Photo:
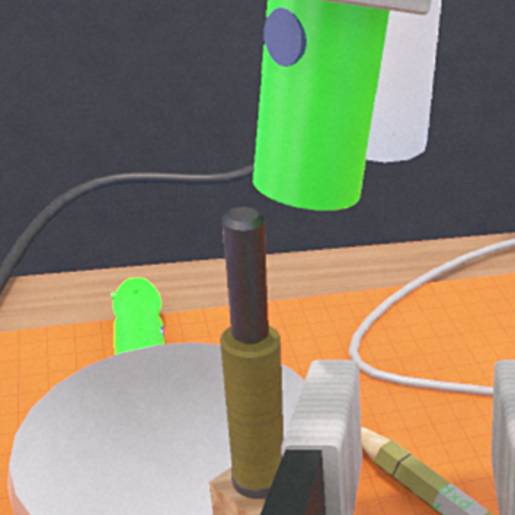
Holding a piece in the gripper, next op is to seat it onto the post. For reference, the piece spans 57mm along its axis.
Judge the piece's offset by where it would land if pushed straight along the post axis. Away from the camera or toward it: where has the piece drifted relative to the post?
Away from it
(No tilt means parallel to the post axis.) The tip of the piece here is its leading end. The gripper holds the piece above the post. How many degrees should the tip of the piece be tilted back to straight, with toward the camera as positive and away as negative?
-7°
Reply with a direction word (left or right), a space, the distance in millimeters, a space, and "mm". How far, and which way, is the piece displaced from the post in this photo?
right 9.4 mm
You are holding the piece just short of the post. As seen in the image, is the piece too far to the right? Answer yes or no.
Yes
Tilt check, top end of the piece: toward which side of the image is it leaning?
Right
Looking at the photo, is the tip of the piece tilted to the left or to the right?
To the left.
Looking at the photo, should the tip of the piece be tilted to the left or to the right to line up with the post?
To the right.
